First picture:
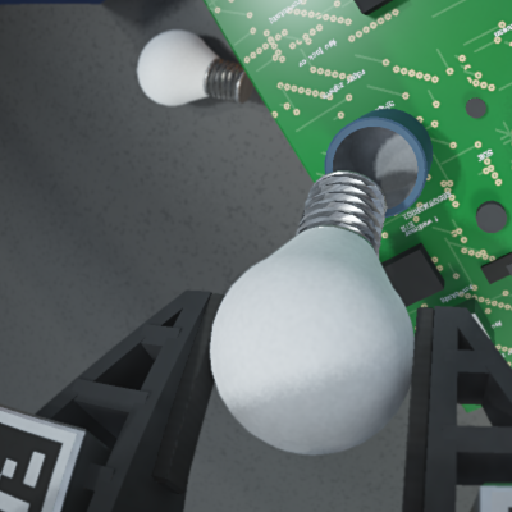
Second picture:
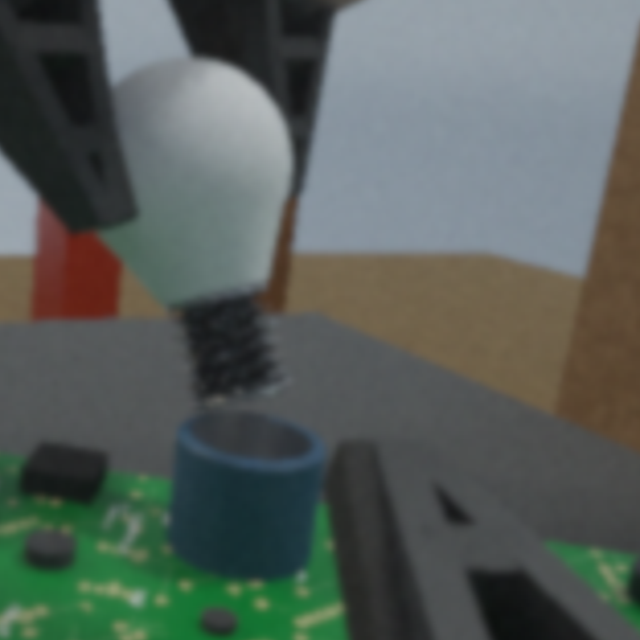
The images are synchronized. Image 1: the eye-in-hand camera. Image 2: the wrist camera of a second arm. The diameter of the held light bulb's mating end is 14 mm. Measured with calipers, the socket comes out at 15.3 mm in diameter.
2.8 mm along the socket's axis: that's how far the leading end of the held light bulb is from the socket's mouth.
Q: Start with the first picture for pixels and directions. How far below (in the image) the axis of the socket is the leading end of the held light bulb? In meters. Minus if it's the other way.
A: 0.0048

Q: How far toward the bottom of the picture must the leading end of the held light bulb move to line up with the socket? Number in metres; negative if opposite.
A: -0.0048

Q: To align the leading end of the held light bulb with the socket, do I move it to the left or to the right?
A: Right

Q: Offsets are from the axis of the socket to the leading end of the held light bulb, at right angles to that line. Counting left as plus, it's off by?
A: 4.4 mm

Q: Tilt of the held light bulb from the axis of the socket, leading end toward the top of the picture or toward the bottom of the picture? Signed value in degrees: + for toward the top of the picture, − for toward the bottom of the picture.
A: 24

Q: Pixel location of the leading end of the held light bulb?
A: [348, 199]

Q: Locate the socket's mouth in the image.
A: [374, 169]

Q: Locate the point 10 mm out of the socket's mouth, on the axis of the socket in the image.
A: [362, 183]

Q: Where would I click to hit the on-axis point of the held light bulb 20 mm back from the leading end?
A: [326, 289]

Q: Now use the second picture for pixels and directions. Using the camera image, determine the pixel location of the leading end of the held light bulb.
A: [241, 397]

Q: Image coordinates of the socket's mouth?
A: [251, 436]

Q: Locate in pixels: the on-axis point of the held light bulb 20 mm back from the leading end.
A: [202, 249]

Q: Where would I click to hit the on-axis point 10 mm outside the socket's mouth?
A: [260, 359]

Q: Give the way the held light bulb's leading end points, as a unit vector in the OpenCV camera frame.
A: [0.25, 0.97, 0.00]

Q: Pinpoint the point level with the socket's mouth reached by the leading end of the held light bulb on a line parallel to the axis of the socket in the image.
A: [238, 417]

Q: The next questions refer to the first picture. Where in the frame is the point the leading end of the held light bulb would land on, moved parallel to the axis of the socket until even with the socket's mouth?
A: [351, 195]
